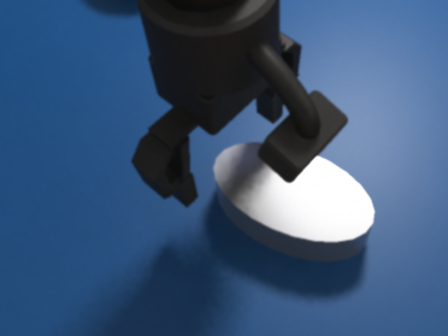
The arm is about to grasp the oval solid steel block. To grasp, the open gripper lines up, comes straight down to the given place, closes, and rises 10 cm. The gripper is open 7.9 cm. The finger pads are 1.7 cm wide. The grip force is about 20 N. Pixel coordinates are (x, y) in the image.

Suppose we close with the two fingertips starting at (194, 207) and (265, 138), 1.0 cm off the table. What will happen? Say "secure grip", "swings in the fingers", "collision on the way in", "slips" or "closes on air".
slips
